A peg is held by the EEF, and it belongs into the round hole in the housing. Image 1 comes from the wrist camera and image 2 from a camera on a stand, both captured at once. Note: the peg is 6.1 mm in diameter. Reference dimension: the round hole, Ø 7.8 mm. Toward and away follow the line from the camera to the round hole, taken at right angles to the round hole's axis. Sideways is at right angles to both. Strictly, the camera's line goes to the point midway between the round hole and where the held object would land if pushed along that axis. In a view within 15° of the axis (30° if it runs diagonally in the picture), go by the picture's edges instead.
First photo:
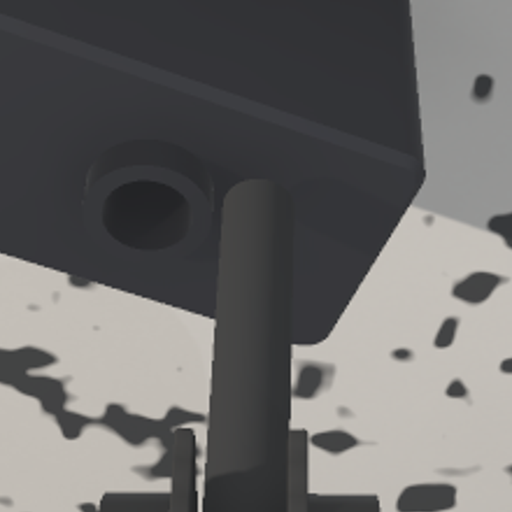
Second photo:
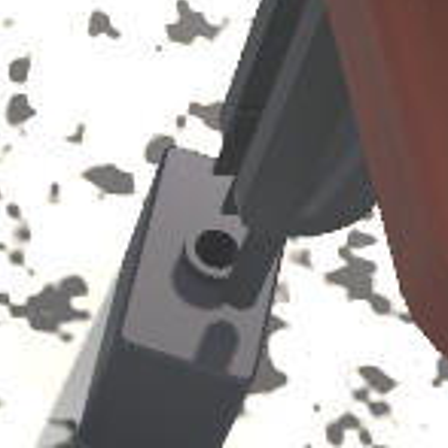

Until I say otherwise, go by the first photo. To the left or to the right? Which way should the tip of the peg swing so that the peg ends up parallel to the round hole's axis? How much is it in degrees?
1° left
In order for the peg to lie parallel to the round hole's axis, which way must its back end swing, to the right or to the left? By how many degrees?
1° right
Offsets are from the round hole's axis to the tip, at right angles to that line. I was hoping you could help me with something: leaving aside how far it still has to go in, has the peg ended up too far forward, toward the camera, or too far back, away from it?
forward
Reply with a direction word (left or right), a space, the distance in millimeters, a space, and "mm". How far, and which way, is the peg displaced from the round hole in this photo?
right 9 mm
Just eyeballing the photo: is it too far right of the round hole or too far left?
It's too far right.
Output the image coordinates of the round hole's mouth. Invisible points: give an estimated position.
(147, 216)
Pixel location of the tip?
(258, 200)
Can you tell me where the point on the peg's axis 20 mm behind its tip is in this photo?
(251, 366)
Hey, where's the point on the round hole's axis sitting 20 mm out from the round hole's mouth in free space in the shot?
(130, 382)
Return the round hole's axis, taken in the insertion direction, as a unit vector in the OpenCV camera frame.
[0.02, -0.67, 0.74]
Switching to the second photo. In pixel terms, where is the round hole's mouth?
(216, 249)
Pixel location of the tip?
(238, 297)
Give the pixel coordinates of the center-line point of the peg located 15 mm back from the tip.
(257, 254)
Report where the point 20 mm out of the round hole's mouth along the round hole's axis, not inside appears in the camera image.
(240, 192)
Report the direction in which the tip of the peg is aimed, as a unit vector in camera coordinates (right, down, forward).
[-0.06, 0.63, 0.77]
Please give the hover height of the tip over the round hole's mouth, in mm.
0
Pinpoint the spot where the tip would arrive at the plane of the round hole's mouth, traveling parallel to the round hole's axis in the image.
(238, 297)
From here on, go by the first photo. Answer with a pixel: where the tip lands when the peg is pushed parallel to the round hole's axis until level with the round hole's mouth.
(258, 199)
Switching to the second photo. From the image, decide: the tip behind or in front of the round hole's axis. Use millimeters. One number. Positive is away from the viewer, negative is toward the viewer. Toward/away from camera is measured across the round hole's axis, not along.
-7
